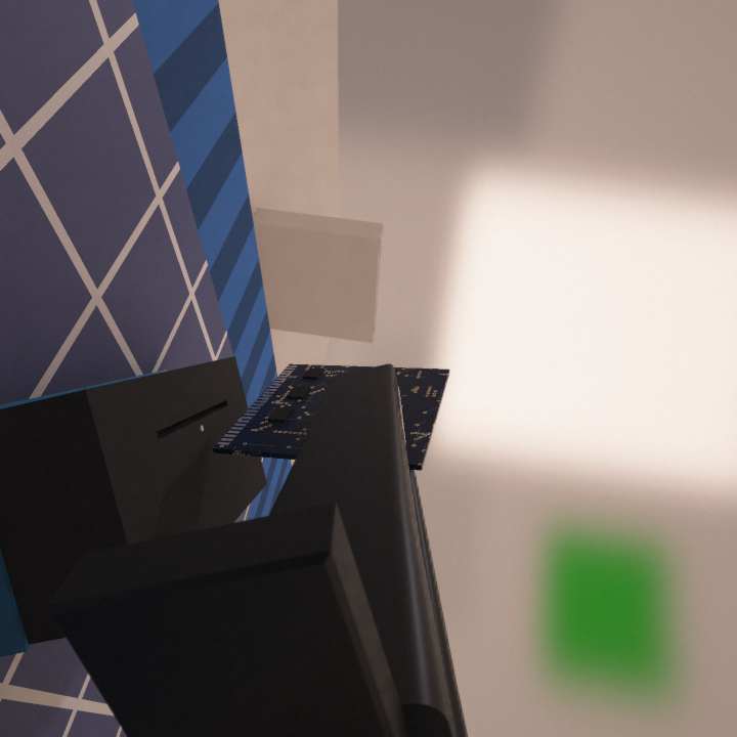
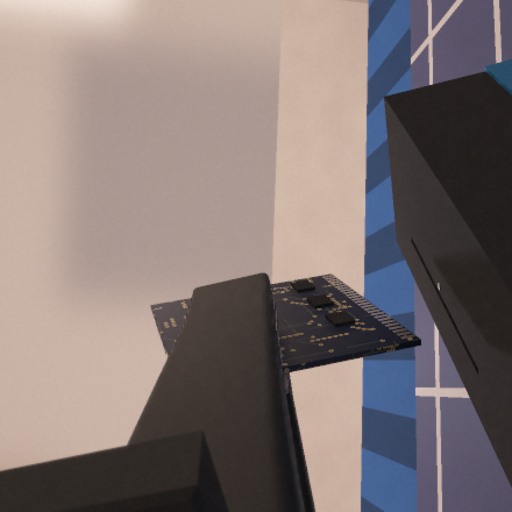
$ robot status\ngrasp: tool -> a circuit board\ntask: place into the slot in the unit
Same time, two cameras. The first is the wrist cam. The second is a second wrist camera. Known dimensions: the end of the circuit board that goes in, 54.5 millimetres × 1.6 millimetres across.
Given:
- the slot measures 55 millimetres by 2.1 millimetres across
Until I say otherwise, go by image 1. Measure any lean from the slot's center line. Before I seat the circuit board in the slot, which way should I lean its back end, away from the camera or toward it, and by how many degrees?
Away from the camera, by 11 degrees.
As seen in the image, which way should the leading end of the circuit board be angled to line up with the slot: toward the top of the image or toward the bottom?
bottom
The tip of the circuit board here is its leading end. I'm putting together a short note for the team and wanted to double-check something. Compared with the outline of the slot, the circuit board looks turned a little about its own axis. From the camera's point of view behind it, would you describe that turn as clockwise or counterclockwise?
Counterclockwise
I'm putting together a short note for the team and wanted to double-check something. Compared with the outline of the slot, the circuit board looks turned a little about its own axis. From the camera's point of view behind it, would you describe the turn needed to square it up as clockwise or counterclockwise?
Clockwise
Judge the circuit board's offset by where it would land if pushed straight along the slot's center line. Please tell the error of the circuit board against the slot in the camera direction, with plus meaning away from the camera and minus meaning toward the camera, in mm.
+3 mm
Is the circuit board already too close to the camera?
No
